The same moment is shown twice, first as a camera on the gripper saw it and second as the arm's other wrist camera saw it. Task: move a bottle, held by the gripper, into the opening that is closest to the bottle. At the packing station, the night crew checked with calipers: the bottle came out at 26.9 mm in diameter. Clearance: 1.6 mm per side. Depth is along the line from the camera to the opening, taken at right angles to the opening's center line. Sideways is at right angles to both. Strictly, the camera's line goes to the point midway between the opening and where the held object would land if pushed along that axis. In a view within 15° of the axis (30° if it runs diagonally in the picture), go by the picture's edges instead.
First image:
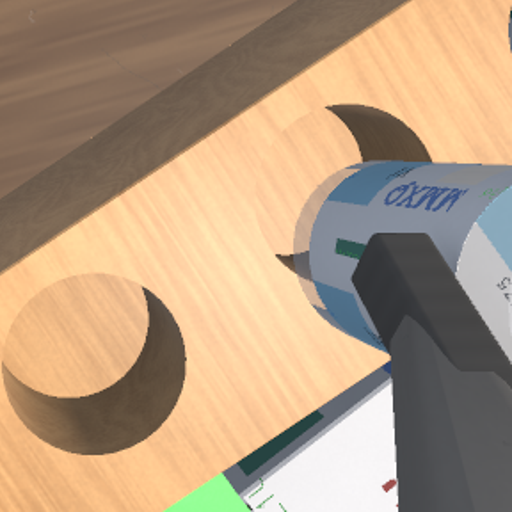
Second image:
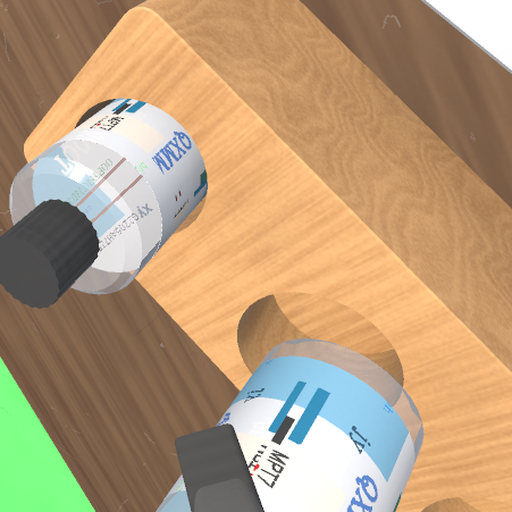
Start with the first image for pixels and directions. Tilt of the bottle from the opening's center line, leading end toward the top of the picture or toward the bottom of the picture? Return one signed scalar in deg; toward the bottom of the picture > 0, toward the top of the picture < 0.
6
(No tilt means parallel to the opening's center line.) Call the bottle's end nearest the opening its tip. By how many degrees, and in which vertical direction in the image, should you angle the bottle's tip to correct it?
6° up
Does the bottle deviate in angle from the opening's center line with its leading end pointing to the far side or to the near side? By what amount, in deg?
far side, 2°
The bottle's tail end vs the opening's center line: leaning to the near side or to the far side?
near side
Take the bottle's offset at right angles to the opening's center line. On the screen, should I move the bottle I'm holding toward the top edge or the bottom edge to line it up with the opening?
top
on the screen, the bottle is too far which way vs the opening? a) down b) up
a
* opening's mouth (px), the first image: [346, 196]
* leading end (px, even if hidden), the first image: [374, 249]
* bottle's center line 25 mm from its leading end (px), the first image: [498, 278]
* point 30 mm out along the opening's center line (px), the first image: [481, 240]
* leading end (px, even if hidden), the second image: [340, 396]
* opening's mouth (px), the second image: [314, 359]
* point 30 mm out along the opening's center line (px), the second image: [261, 481]
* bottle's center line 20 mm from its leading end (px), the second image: [293, 481]
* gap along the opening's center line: 8 mm
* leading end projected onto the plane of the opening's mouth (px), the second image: [351, 365]
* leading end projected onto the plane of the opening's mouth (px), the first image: [344, 236]
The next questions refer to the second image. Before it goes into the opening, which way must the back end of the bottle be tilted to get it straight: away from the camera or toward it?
The back end must be tilted 3° toward the camera.
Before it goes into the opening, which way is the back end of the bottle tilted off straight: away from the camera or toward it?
The back end is tilted 3° away from the camera.
